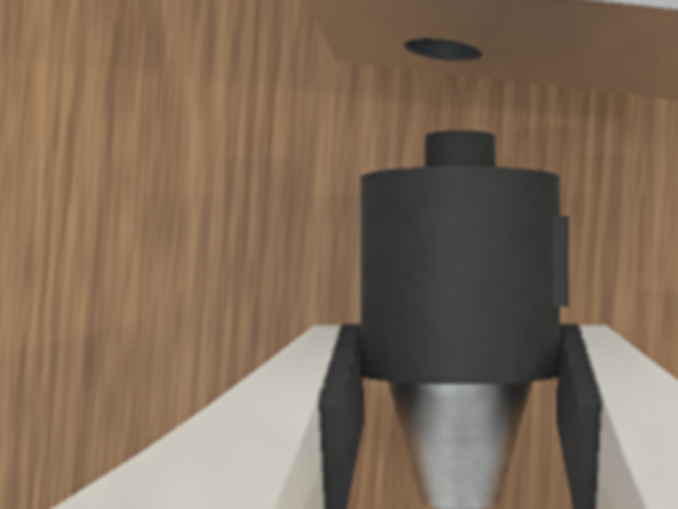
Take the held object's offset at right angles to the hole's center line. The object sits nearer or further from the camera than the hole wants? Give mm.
Nearer, 3.4 mm.

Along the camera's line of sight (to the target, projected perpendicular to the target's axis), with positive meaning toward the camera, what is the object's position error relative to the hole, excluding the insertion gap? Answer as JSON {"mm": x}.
{"mm": 3.4}

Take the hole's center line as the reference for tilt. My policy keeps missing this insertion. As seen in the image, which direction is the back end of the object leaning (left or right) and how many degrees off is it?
Right, 7 degrees

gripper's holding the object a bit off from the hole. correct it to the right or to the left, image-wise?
to the left
